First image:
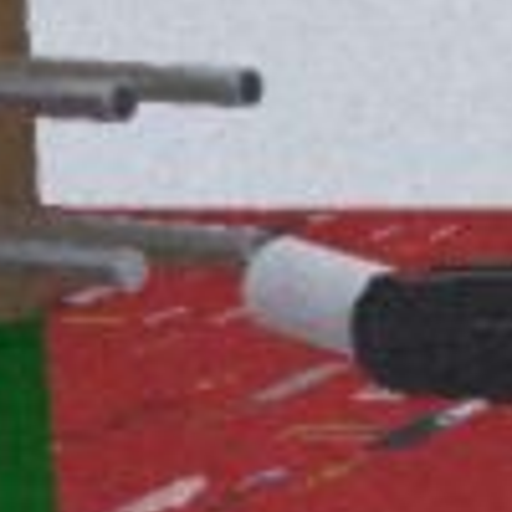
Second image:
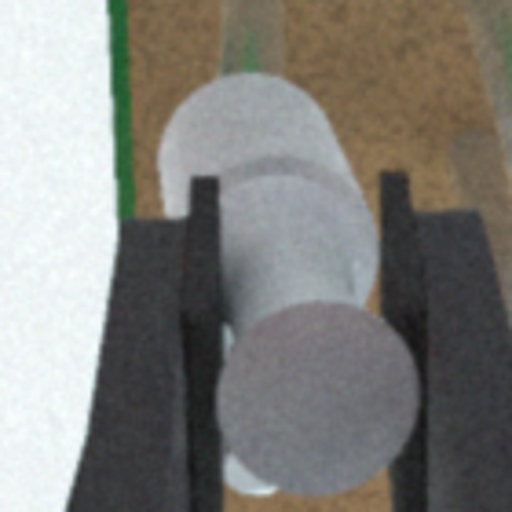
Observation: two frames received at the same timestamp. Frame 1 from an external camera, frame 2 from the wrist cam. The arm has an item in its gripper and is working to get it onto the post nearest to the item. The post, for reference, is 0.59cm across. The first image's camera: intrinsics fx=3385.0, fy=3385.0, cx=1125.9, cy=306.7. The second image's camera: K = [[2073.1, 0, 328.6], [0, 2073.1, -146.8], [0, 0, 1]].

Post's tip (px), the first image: (260, 250)
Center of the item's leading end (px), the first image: (279, 283)
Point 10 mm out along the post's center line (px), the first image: (310, 254)
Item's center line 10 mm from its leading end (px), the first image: (325, 297)
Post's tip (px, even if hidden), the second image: (249, 195)
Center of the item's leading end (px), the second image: (247, 158)
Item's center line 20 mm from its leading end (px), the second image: (272, 241)
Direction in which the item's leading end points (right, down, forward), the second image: [-0.12, -0.13, 0.98]
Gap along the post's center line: 3.6 mm
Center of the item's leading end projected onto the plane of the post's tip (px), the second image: (248, 140)
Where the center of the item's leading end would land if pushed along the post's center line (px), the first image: (261, 281)
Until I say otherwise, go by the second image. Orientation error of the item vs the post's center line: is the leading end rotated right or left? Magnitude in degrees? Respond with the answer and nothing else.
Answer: 5 degrees left
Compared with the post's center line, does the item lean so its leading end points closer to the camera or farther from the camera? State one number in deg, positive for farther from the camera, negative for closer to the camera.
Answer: +8
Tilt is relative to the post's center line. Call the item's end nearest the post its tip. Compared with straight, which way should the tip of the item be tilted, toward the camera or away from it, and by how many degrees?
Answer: Toward the camera, 8°
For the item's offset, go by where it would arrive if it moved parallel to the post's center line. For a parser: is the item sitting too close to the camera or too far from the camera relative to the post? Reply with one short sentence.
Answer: It is too close to the camera.
